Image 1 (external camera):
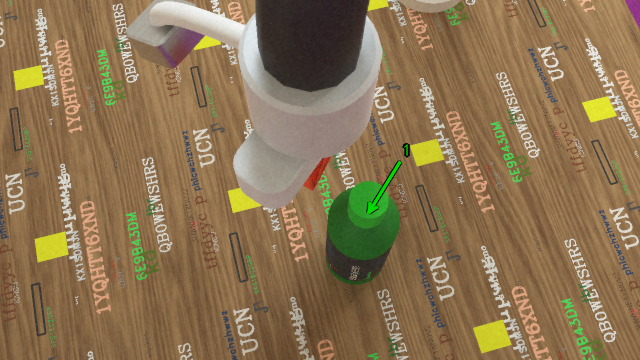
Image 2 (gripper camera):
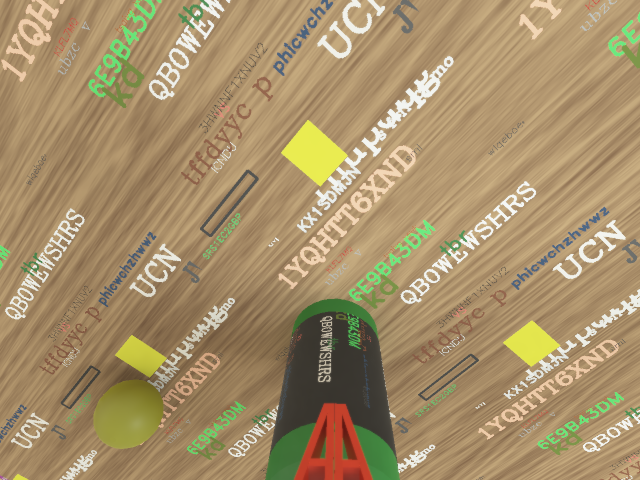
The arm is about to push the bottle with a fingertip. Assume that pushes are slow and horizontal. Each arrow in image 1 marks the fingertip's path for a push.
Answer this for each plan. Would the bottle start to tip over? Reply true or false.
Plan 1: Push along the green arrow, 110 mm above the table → true
